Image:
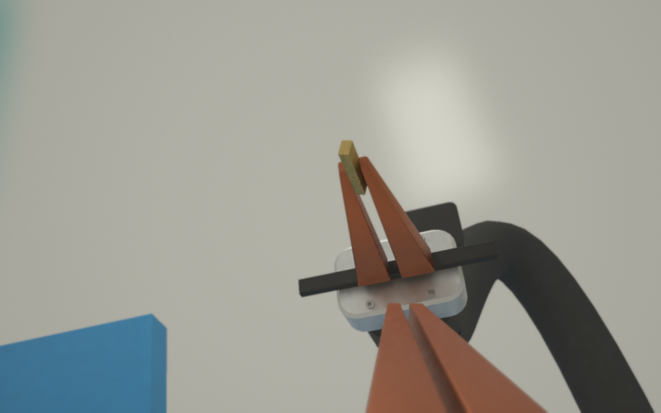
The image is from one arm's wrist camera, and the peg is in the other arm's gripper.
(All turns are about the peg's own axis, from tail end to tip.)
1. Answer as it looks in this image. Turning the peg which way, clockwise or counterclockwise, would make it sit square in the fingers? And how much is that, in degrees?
counterclockwise, 18°
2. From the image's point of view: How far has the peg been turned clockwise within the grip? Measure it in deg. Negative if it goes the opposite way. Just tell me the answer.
18
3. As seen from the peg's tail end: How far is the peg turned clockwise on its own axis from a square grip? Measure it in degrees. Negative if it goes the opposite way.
-18
